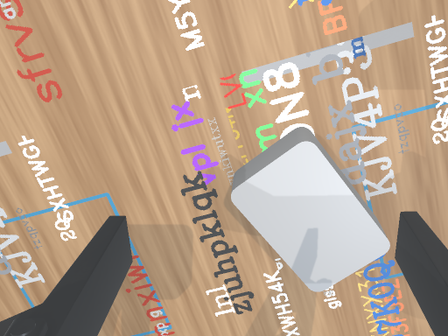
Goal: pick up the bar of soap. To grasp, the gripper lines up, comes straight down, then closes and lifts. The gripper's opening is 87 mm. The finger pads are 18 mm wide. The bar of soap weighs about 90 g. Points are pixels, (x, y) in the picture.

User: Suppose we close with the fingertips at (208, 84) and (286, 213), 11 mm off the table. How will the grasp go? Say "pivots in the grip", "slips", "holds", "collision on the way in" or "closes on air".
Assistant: collision on the way in
